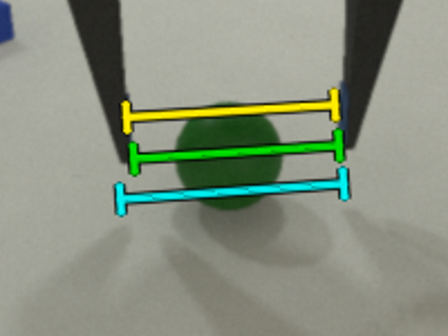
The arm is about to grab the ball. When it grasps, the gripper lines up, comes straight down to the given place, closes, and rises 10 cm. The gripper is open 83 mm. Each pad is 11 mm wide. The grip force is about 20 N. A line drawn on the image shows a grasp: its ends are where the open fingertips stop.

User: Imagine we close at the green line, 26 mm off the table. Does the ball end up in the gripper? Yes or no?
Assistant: Yes
